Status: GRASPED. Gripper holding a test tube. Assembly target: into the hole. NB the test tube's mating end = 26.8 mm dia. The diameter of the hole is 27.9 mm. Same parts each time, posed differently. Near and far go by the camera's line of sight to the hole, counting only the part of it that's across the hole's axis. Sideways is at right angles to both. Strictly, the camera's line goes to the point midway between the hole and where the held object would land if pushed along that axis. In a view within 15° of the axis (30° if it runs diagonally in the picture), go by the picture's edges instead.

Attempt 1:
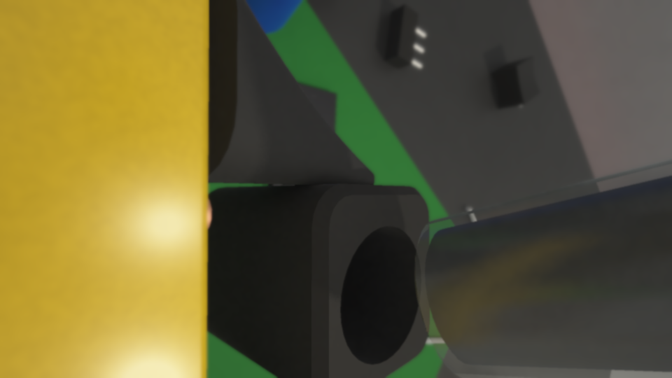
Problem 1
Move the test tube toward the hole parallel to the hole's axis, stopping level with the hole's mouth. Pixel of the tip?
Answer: (387, 279)

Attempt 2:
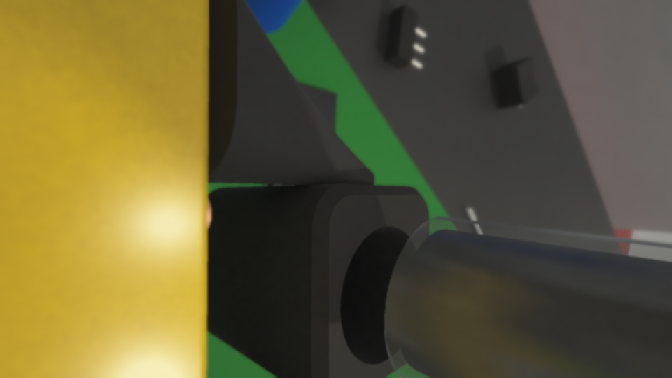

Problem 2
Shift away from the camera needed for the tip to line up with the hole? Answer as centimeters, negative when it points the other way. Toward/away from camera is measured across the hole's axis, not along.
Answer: 0.71

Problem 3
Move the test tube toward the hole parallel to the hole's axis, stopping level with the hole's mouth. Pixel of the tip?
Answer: (367, 280)

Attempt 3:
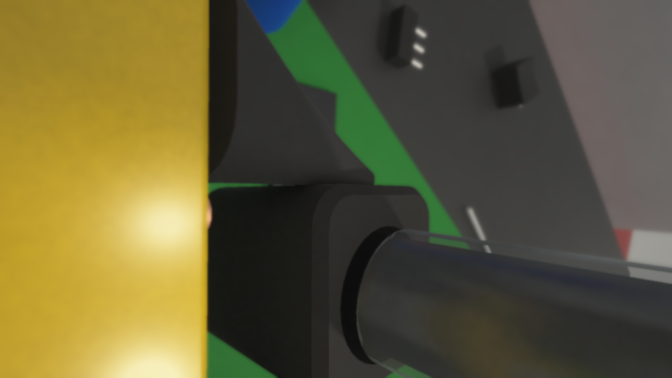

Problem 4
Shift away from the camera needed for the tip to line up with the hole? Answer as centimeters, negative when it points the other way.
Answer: -0.02

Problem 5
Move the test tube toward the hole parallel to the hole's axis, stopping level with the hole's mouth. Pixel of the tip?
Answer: (387, 291)

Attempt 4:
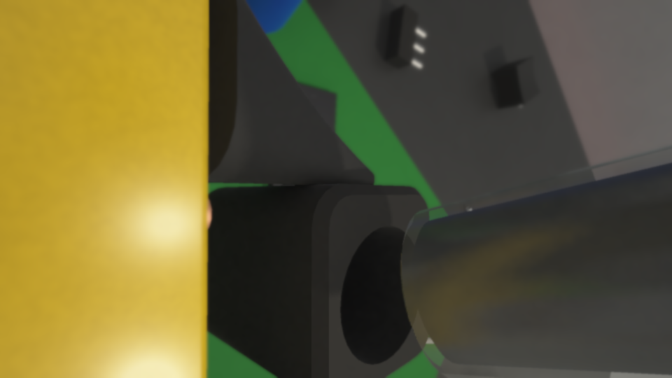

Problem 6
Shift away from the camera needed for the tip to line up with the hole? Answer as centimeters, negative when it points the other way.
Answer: 0.57

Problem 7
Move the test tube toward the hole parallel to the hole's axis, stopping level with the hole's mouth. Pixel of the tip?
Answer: (373, 273)

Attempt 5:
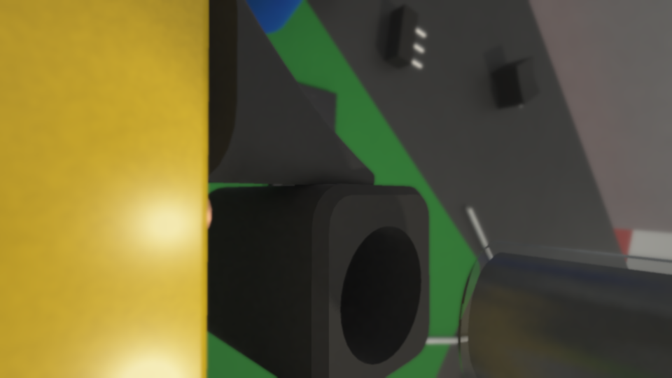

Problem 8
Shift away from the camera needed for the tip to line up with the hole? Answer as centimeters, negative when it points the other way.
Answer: -0.46

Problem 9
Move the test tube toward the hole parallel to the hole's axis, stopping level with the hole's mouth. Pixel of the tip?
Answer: (398, 293)

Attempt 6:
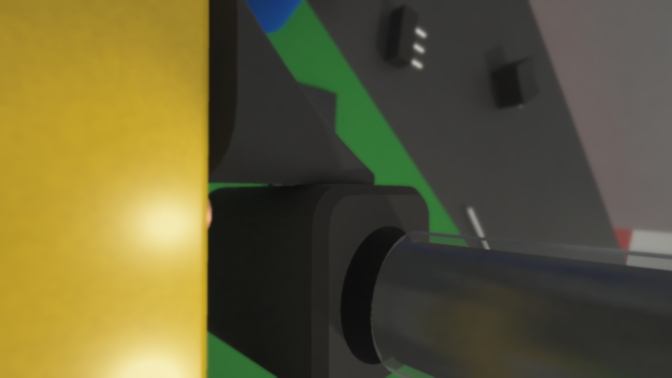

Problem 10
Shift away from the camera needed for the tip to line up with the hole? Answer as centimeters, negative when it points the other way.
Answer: 0.00

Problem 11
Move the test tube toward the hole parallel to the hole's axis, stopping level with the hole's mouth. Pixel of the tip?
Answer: (386, 293)

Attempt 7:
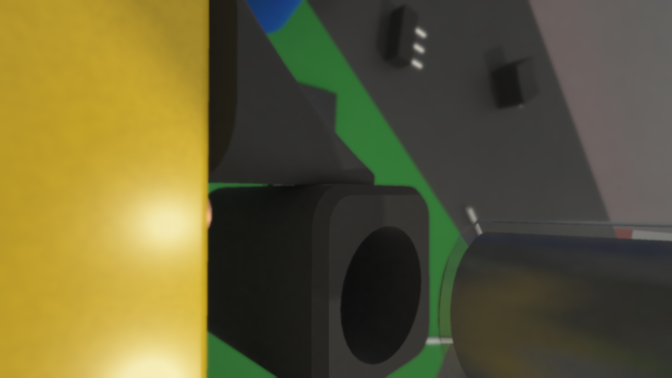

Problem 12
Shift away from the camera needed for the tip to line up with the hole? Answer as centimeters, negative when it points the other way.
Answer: 0.39

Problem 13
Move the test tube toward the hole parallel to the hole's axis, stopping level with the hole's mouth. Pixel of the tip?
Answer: (377, 279)

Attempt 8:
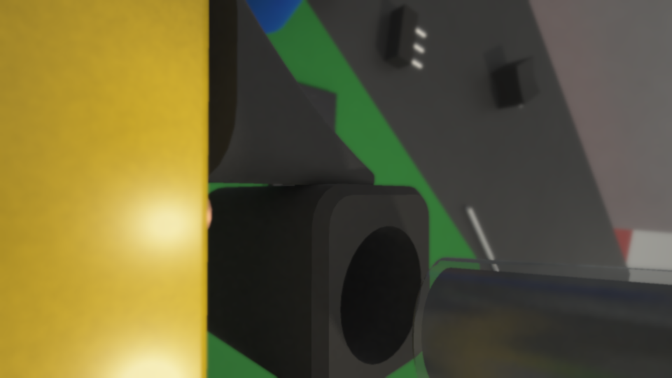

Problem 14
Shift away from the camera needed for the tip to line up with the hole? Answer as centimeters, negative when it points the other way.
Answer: -0.59

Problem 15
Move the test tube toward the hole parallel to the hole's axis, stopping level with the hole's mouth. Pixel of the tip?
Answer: (398, 313)
